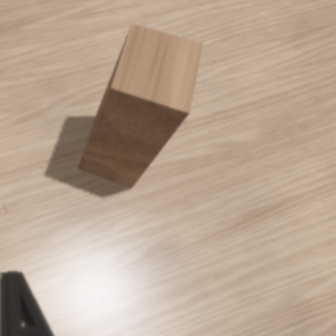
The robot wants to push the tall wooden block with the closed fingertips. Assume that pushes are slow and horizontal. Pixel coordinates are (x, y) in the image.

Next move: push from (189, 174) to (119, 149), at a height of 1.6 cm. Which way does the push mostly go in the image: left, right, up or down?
left

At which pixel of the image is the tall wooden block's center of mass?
(131, 114)

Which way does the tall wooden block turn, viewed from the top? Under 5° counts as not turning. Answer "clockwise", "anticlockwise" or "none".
clockwise
